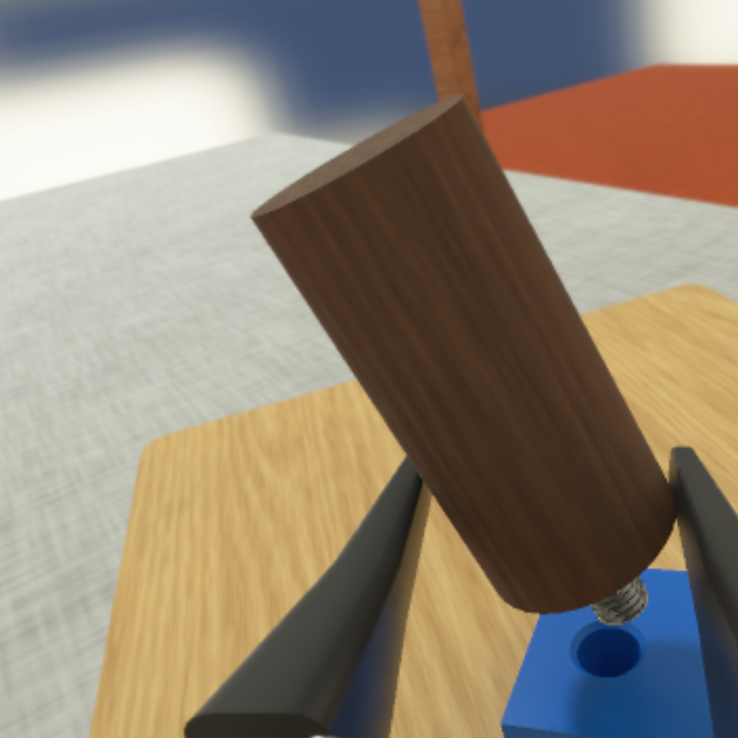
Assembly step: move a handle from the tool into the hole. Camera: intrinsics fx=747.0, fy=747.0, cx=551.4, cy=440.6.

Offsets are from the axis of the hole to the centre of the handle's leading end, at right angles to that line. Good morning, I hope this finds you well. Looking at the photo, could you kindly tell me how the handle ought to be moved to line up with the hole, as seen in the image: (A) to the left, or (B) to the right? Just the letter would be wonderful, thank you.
A

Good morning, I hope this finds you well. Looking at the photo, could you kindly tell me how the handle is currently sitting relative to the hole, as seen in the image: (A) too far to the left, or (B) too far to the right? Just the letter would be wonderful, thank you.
B

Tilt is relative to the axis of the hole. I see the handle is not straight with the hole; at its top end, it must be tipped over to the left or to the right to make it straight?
It must be tipped to the right.

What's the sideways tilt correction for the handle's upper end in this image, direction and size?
Right, 18°
